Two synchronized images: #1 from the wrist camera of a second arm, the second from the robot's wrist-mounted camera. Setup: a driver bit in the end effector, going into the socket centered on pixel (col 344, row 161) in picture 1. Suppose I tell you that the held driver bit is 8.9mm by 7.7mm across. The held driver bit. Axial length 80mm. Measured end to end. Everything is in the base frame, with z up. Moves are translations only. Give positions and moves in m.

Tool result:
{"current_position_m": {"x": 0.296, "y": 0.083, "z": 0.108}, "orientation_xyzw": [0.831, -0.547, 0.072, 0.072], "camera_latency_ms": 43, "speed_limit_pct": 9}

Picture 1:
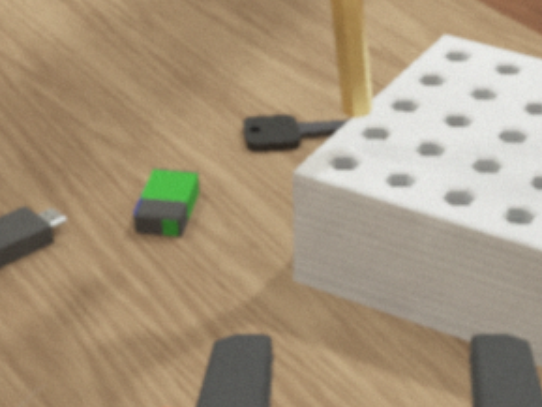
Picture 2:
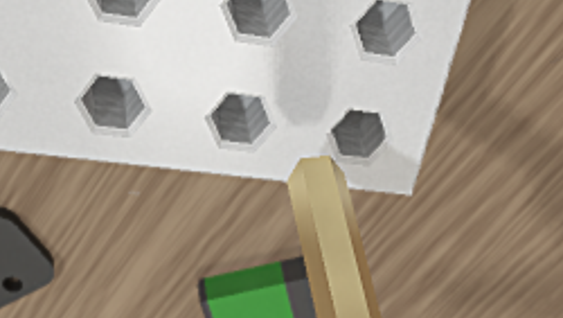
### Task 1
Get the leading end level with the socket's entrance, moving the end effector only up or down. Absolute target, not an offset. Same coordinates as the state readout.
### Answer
{"x": 0.296, "y": 0.083, "z": 0.097}
